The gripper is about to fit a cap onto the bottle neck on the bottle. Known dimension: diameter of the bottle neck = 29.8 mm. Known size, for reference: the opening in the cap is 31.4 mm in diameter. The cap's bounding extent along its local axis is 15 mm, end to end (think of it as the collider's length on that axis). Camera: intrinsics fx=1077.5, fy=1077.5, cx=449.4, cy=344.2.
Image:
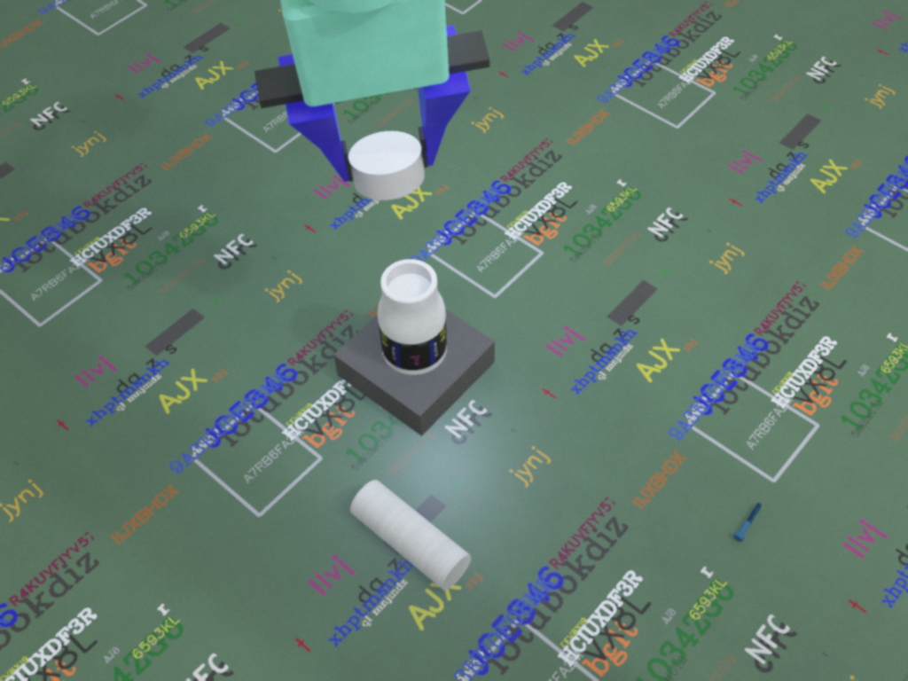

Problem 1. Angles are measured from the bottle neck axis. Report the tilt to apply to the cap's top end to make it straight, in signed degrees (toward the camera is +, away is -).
+9°
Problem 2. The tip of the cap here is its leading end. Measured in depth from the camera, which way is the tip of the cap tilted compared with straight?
Toward the camera
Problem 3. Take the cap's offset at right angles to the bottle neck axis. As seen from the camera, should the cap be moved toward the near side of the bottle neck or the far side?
near
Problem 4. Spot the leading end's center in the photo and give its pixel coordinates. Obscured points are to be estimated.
(389, 178)
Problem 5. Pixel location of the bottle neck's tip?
(408, 280)
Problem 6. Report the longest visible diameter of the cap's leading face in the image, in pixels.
71 px
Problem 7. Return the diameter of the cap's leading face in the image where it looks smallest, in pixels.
42 px
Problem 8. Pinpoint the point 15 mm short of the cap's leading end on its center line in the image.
(384, 152)
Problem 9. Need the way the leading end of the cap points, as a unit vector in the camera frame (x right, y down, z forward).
[0.10, 0.70, 0.71]
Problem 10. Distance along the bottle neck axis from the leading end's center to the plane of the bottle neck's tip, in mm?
67.2 mm
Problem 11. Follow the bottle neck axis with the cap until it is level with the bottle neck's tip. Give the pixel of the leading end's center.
(397, 267)
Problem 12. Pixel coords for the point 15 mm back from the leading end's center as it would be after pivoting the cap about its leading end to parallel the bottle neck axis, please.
(387, 155)
